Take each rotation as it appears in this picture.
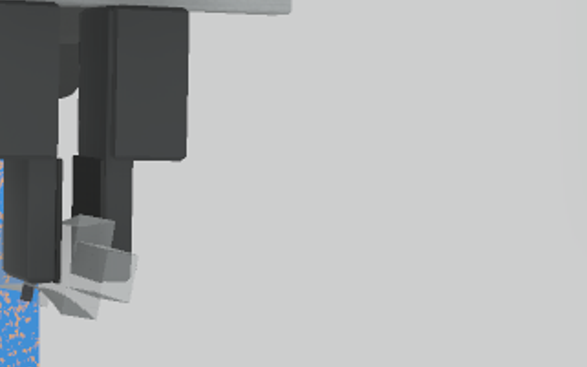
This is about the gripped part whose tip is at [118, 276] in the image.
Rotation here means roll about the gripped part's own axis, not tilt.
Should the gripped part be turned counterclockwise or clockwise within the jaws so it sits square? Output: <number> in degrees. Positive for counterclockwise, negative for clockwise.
10

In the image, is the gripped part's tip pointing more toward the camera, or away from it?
Toward
